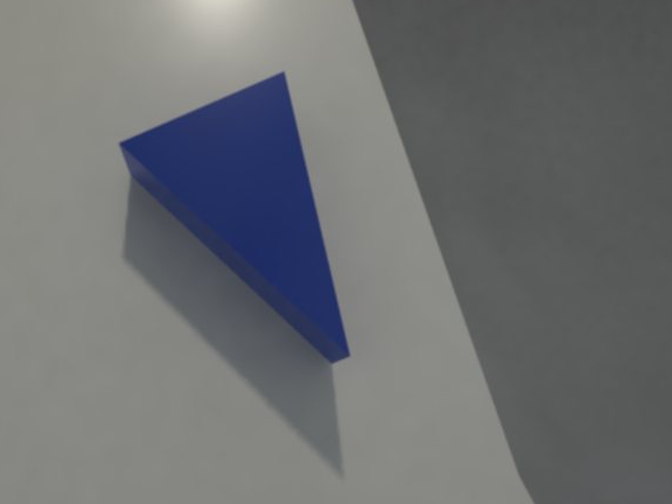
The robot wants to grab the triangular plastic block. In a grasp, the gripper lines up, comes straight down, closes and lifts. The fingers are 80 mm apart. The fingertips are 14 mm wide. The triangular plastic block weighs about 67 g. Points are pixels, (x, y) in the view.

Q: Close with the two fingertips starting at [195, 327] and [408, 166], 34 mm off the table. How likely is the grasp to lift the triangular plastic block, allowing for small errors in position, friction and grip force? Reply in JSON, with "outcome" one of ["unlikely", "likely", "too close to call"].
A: {"outcome": "unlikely"}
